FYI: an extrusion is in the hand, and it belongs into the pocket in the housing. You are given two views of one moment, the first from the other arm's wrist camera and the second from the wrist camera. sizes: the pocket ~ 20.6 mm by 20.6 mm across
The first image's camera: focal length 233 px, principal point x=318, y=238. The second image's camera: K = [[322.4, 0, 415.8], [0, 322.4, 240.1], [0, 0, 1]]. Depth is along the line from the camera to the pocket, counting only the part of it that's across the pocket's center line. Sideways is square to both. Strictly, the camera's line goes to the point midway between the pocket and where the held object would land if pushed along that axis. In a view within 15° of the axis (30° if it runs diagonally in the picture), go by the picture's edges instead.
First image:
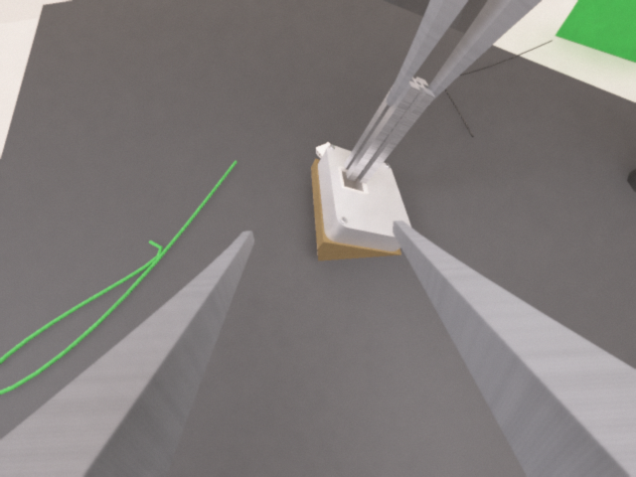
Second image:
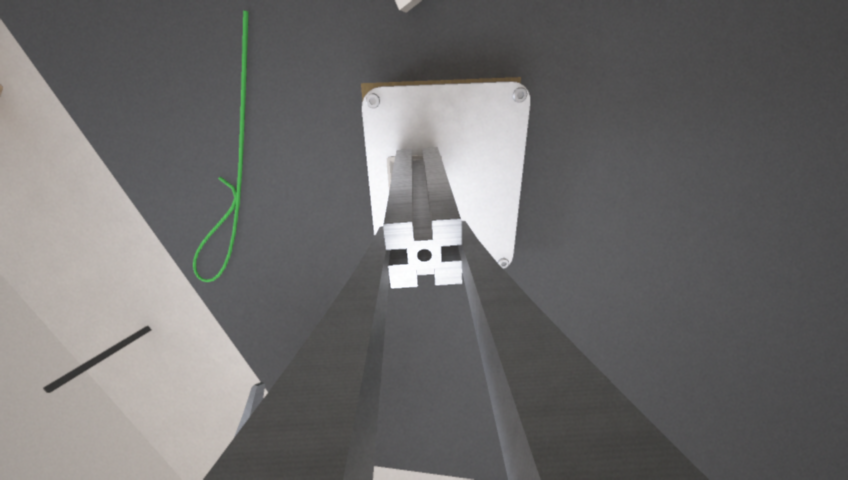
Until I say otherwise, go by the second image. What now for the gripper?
Tilt the extrusion's back end 2 degrees up in the image, pivoting on its tip. Twist it 2 degrees clockwise, as seen from its back end. Shift the extrusion 1.6 mm left and 7.7 mm down in the image. Then guide it straight in.
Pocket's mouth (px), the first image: x=353, y=179
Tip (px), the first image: x=355, y=173
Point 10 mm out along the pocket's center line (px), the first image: x=359, y=171
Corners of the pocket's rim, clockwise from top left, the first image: x=342, y=169, x=361, y=174, x=365, y=190, x=345, y=185
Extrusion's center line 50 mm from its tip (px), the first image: x=387, y=127
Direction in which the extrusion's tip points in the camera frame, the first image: [-0.37, 0.49, 0.79]
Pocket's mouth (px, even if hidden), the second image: x=415, y=183
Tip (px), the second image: x=418, y=168
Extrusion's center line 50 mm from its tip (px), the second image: x=421, y=207
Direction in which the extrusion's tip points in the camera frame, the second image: [-0.01, -0.47, 0.88]
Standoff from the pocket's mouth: 1.4 mm
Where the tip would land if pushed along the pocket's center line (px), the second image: x=418, y=168
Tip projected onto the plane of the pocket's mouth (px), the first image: x=354, y=174
